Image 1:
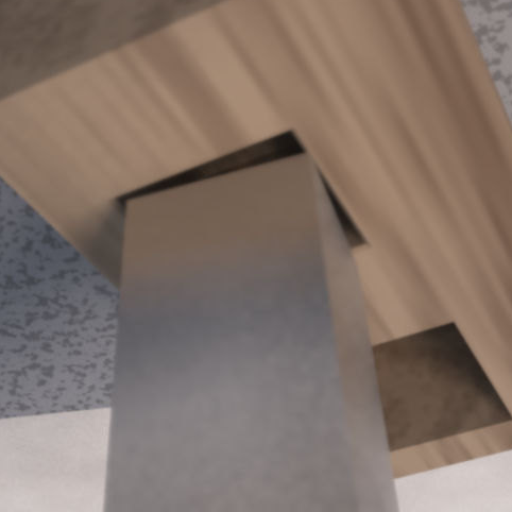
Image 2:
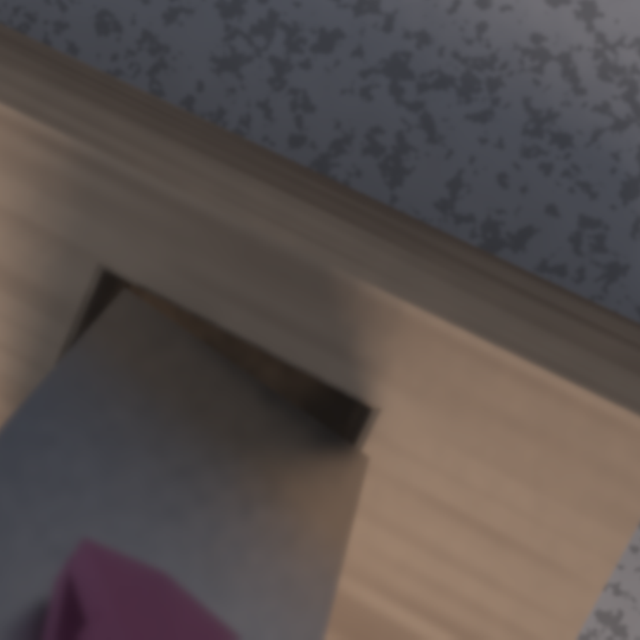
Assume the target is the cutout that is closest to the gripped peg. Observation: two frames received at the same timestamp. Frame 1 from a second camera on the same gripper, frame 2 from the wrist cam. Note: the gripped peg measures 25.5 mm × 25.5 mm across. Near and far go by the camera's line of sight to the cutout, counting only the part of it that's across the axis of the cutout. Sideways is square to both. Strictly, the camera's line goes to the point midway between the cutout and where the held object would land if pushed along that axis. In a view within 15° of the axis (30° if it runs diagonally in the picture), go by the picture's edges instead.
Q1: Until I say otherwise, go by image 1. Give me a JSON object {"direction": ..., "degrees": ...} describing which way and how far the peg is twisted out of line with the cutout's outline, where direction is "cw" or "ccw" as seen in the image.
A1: {"direction": "cw", "degrees": 8}
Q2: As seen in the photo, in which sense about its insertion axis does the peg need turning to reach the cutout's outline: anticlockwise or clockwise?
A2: anticlockwise
